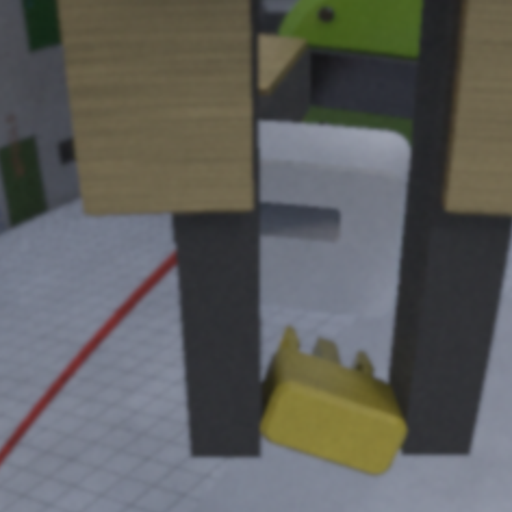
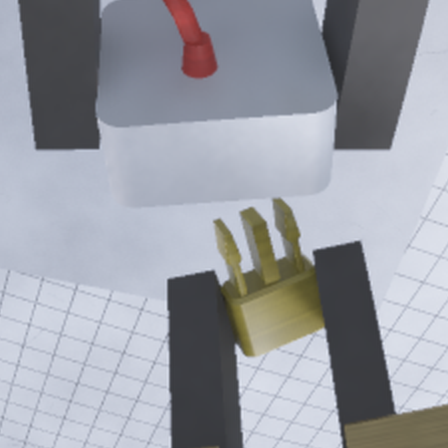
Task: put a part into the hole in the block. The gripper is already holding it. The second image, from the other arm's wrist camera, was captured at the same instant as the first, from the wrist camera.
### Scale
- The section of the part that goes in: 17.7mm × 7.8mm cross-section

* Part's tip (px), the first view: (319, 357)
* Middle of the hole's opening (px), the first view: (296, 221)
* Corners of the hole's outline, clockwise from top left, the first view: (252, 200), (341, 208), (339, 243), (252, 234)
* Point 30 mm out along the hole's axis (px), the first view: (271, 302)
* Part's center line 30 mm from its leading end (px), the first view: (332, 422)
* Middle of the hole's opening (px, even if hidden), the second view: (205, 151)
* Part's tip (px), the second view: (252, 214)
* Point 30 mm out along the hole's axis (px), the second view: (212, 254)
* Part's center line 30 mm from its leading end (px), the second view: (278, 321)
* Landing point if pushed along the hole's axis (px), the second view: (250, 108)
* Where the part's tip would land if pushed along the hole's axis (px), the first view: (338, 269)

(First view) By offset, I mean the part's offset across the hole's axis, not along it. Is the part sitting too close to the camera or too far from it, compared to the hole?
Too far

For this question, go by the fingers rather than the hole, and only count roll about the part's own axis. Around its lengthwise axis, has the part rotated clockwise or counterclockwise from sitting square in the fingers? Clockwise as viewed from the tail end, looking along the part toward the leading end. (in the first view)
Clockwise

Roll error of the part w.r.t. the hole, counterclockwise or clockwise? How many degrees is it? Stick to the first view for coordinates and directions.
Clockwise, 18°

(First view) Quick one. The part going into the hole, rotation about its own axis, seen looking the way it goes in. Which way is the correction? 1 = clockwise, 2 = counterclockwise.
2

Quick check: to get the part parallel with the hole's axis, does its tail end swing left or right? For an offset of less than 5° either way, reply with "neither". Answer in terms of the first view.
Left

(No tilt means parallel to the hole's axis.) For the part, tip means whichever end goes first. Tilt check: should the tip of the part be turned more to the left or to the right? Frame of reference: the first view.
right

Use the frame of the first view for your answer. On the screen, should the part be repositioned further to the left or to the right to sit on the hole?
It should be repositioned further to the left.

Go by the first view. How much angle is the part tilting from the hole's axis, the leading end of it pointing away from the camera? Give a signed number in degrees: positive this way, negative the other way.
20

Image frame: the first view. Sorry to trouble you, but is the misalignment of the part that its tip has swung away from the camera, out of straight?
Yes
